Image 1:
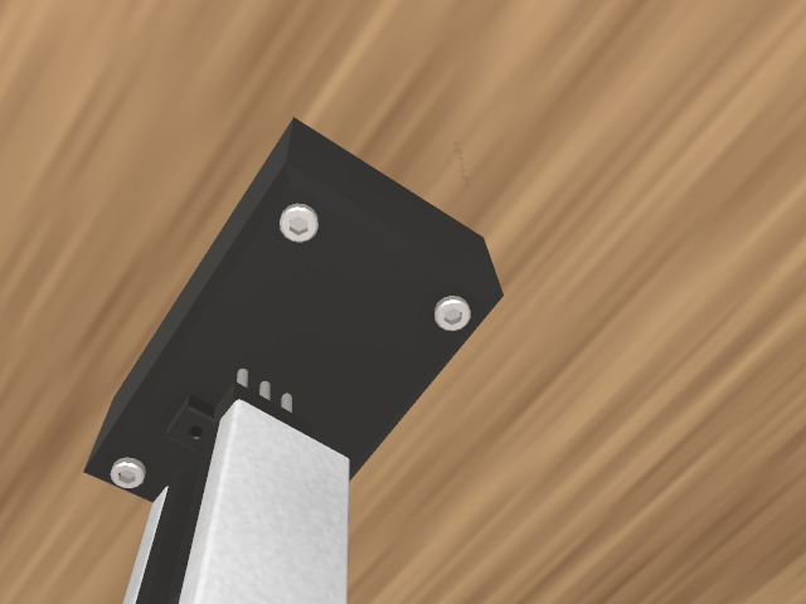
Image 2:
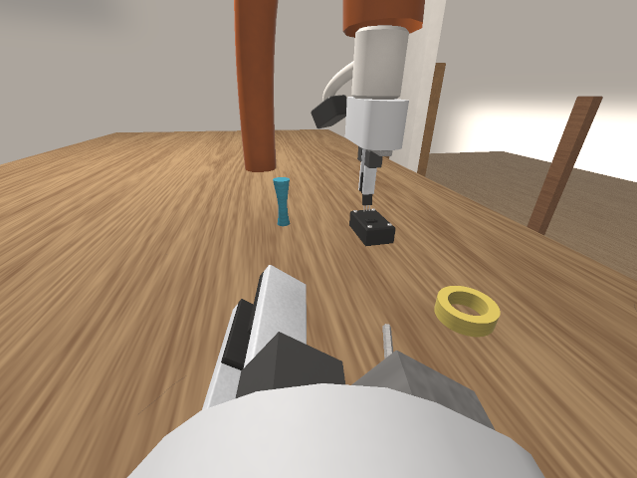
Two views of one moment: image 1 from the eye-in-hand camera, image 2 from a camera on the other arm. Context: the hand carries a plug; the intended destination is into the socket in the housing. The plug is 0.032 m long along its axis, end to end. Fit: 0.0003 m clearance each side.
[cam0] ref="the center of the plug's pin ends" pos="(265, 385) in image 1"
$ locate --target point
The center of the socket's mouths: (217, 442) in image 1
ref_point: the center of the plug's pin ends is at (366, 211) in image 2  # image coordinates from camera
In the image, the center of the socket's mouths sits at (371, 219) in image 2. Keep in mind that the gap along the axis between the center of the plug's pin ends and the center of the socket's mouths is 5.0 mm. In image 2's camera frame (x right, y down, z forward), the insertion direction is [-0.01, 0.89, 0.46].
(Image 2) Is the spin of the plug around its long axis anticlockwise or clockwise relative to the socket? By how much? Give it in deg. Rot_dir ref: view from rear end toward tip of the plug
clockwise, 2 deg
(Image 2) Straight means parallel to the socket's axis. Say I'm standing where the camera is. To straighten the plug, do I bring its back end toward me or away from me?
Toward
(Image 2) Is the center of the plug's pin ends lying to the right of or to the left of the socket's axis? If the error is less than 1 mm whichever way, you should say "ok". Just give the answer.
left
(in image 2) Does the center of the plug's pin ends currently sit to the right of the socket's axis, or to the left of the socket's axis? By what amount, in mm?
left, 7.0 mm
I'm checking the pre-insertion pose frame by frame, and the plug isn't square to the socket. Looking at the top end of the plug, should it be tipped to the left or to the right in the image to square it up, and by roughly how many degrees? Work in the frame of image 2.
To the right, about 3°
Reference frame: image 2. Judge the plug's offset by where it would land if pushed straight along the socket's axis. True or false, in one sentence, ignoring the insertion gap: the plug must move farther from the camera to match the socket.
False, it must not move farther from the camera.
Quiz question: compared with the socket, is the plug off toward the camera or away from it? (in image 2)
Away from it
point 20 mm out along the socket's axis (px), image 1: (197, 540)
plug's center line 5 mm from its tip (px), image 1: (264, 403)
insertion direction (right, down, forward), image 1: [-0.06, -0.48, 0.88]
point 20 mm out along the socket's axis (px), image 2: (373, 204)
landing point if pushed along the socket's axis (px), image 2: (366, 214)
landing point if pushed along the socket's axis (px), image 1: (267, 365)
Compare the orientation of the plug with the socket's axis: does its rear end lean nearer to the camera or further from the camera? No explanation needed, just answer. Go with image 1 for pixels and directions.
nearer
